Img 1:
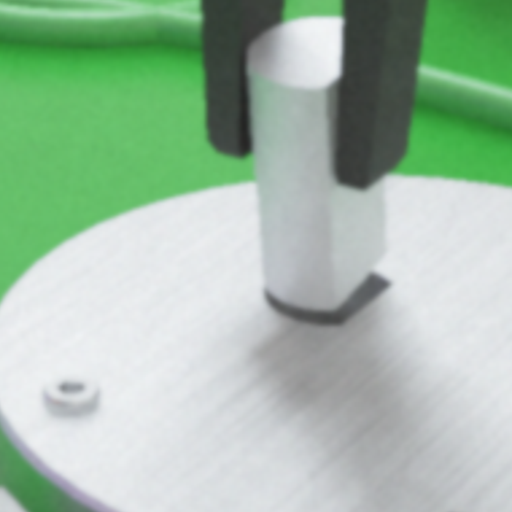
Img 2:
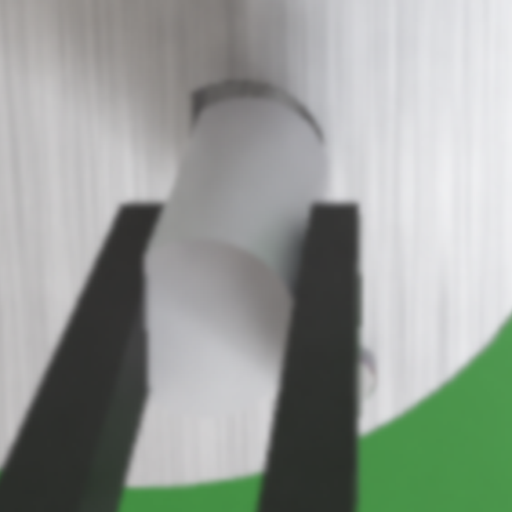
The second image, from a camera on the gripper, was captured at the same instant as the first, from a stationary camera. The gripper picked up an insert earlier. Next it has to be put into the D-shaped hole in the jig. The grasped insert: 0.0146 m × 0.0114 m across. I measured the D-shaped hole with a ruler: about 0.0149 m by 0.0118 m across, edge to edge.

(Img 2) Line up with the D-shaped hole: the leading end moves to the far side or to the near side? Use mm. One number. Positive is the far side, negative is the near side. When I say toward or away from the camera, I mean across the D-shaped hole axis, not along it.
-0.4

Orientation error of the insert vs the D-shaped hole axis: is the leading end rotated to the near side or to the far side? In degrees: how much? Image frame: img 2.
Far side, 9 degrees

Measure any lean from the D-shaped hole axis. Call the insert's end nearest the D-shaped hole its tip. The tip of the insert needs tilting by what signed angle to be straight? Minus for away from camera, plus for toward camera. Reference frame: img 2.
+9°

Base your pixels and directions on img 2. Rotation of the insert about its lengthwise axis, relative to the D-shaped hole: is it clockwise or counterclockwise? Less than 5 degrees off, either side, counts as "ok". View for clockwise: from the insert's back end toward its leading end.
ok

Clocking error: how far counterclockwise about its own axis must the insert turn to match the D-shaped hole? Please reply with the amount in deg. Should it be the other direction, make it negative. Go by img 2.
-1
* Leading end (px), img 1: (328, 271)
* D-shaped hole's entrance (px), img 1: (331, 293)
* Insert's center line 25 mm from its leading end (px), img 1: (318, 72)
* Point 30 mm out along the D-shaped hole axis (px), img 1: (344, 36)
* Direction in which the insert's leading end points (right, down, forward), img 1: [0.09, 0.82, 0.56]
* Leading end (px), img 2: (248, 174)
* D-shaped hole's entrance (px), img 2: (241, 154)
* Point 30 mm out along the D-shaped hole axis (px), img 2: (188, 375)
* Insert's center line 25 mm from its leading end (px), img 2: (207, 313)
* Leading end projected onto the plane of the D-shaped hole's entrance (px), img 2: (251, 160)
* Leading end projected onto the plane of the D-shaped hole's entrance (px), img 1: (327, 289)
